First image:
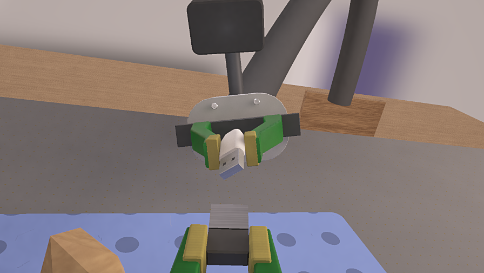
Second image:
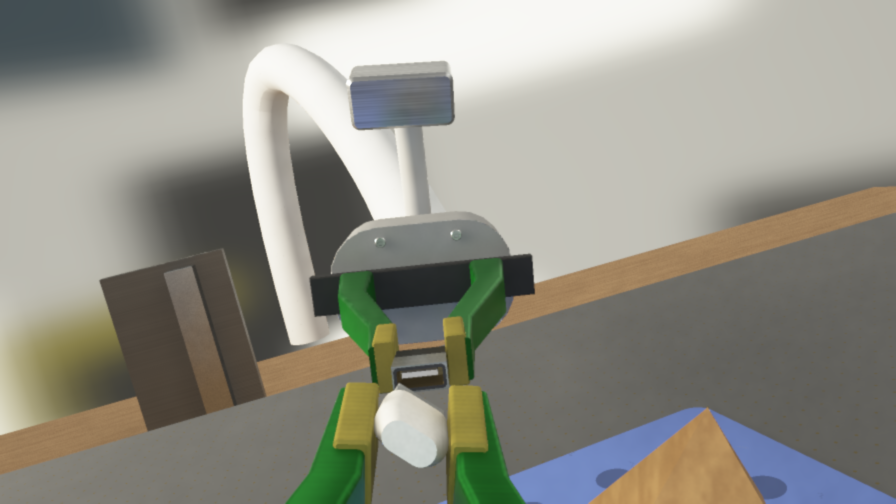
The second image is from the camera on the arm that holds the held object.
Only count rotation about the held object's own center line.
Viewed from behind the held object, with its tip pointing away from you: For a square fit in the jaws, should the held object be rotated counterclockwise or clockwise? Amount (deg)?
counterclockwise, 30°
